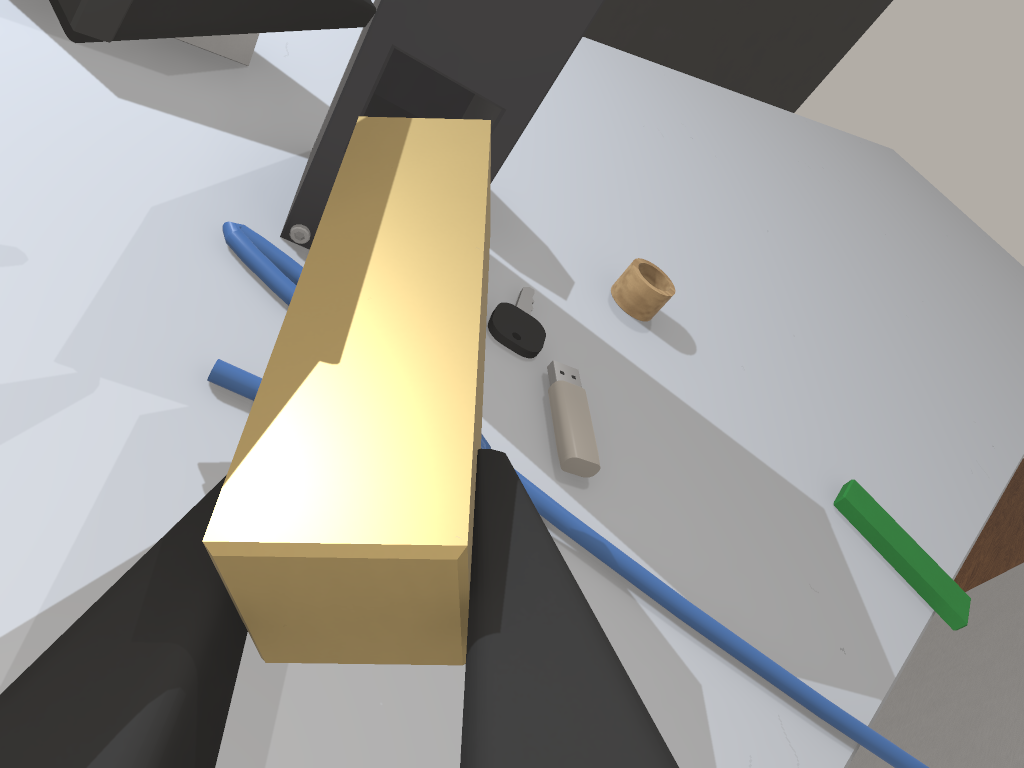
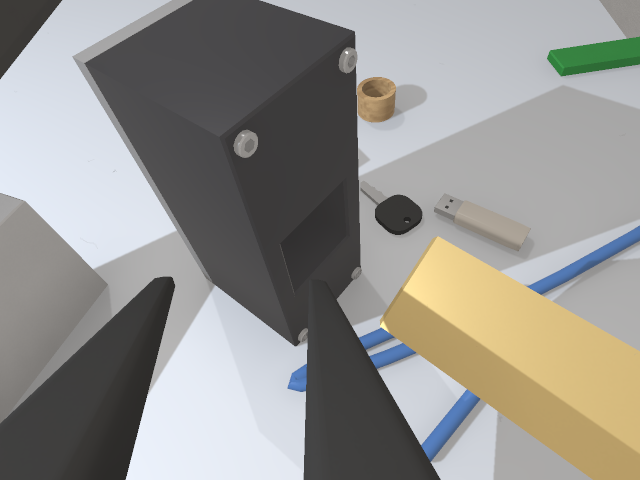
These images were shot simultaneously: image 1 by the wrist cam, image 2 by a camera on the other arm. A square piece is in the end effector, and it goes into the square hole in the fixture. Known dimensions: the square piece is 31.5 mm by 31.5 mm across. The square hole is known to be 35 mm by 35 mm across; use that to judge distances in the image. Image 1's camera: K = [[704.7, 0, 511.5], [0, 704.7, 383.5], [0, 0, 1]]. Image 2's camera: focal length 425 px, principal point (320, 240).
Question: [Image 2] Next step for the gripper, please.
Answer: Swing the square piece's tail end 2 deg toward the top of the picture, pivoting on its tip. Roll it 29 deg clockwise, as seen from its tail end. Move the square piece 4 mm toward the bottom of the picture and 7 mm to the far side. Then slide it straight in.
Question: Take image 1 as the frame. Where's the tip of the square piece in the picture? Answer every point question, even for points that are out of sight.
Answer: (429, 176)
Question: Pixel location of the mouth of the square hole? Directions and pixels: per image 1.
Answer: (423, 131)
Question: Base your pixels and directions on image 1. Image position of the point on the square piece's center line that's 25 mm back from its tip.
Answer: (419, 229)
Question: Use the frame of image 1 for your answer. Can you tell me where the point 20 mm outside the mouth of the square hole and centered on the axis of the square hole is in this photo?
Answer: (419, 162)
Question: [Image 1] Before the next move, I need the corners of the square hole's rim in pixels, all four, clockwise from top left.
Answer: (394, 49), (501, 110), (448, 201), (347, 151)
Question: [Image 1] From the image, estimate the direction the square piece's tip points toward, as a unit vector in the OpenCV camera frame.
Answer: [0.00, -0.70, 0.71]
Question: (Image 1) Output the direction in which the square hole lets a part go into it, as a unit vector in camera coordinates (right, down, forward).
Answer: [-0.03, -0.70, 0.71]
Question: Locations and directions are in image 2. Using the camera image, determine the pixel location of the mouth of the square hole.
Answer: (319, 239)
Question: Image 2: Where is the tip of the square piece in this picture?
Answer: (415, 283)
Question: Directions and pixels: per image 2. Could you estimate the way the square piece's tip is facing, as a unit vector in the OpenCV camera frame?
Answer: [-0.76, -0.50, 0.42]
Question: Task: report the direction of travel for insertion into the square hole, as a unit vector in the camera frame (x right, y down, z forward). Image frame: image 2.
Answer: [-0.77, -0.47, 0.42]
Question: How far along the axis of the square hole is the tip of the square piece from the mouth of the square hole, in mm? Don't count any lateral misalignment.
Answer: 41 mm
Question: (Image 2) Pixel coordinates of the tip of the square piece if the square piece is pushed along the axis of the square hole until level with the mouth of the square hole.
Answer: (317, 226)
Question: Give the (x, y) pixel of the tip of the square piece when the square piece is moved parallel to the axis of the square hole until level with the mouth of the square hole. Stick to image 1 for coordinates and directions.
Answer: (436, 108)
